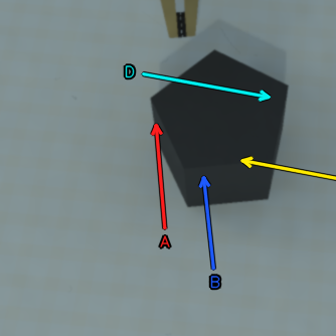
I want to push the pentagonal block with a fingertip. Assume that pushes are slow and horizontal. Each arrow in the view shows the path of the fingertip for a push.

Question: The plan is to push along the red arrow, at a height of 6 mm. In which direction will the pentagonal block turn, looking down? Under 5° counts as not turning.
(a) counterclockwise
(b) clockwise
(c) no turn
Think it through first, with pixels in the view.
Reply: The push goes from [164, 228] to [156, 125].
In the view, it goes mostly up.
The center of mass is at [222, 133]. Projected to the push's height, it's at [222, 148].
The push's line passes left of the center of mass.
Pushing up, left of the center of mass, turns it clockwise.
Answer: b
